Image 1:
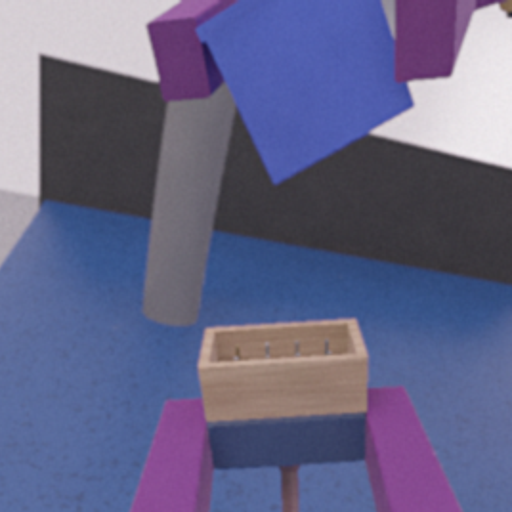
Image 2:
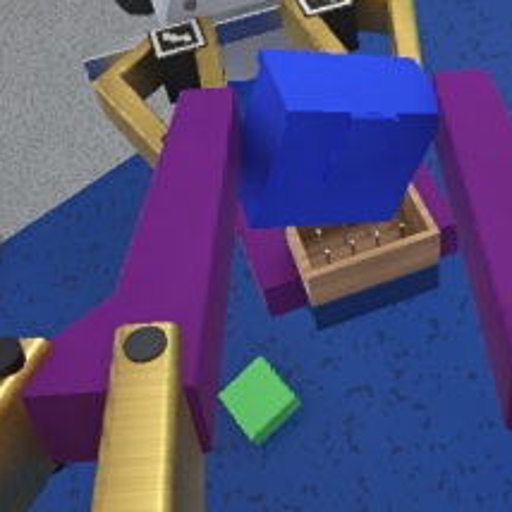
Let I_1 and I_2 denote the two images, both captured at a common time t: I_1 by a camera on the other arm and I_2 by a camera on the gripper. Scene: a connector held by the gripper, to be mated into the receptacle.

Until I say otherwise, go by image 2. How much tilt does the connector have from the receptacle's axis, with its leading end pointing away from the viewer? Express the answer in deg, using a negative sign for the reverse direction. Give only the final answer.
-6
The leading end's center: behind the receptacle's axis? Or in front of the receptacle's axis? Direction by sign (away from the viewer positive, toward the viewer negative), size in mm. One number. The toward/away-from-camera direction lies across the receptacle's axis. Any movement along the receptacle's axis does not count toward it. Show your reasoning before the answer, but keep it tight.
Image 2: leading end at [310, 196], receptacle at [359, 224]
Image 1: leading end at [339, 141], receptacle at [281, 342]
Let g be the gap along the axis, d the offset away from image 2's camera, and s the offset to the right in image 2
s ≈ -9.1 mm
In image 2 it looks 5.8 mm out along the axis: 0.6 g + 0.8 d + 0.03 s = 5.8
In image 1 it looks 35.6 mm out along the axis: 0.92 g - 0.39 d + 0.1 s = 35.6
Solving: g = 32.6 mm, d = -16.8 mm
So: -16.8
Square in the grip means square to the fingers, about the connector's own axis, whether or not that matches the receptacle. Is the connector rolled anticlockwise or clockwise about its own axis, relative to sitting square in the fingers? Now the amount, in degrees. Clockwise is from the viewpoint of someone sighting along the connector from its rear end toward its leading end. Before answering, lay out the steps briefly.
Across its leading end, its midline runs from [238, 198] to [375, 193]
Square in the fingers, that would run from [235, 181] to [380, 210]
So it's rolled about 18° anticlockwise
So: anticlockwise, 18°
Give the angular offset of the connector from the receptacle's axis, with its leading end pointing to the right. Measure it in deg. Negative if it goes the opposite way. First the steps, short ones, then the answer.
Leading end at [310, 196]
20 mm back along its center line: [344, 111]
If it were straight, that would be at [296, 117]
The difference has a component of 48.6 px to the right
At about 6.2 px/mm, that's 48.6 / 6.2 = 7.8 mm
Its rear end leans asin(7.8 / 20) = 23° that way, so its leading end points to the left
So: -23
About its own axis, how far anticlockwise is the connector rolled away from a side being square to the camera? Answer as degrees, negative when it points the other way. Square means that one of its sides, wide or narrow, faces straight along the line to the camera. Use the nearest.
+34
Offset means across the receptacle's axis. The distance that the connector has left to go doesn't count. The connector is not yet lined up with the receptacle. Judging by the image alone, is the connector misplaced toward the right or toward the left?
Toward the left
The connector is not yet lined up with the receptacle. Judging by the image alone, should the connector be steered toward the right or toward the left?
Toward the right
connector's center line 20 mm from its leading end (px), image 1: [291, 23]
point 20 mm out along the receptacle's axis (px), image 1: [275, 236]
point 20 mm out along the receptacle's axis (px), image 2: [353, 166]
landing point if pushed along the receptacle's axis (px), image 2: [326, 293]
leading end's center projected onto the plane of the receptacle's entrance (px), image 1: [339, 311]
